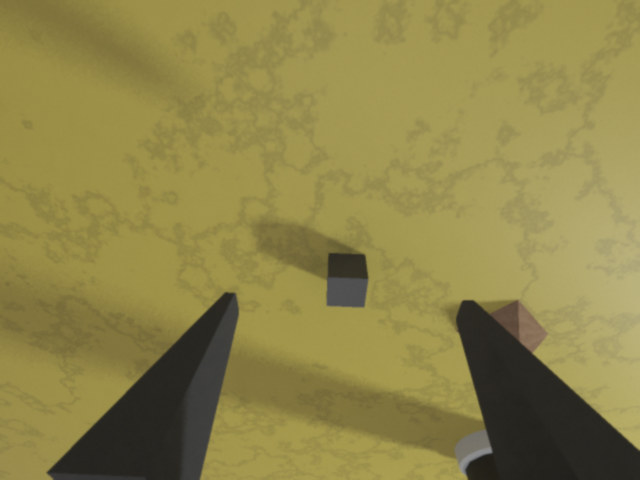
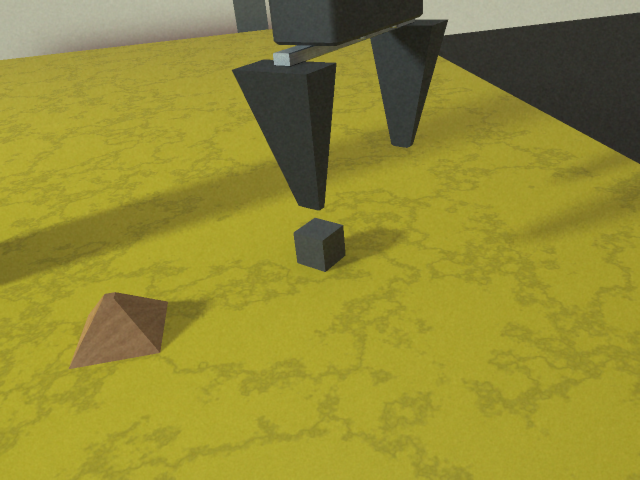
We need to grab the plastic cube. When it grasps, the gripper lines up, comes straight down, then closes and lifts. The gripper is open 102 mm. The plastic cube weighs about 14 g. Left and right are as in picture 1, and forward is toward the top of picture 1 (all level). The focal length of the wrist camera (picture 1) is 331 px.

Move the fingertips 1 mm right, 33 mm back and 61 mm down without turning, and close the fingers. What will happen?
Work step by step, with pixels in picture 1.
Open fingertips: [268, 271] and [420, 276]
Their height above the table: 10 mm
Way in: clear.
The fingers overlap it by 15 mm from their tips.
Width at the pads: 24 mm
Once gripped, the pads press on it head-on.
Weight: about 14 g
Center of mass: [346, 279], 4 mm horizontally from the middle of where it's gripped
The pads can hold that.
Answer: It's held firmly, and lifts cleanly.
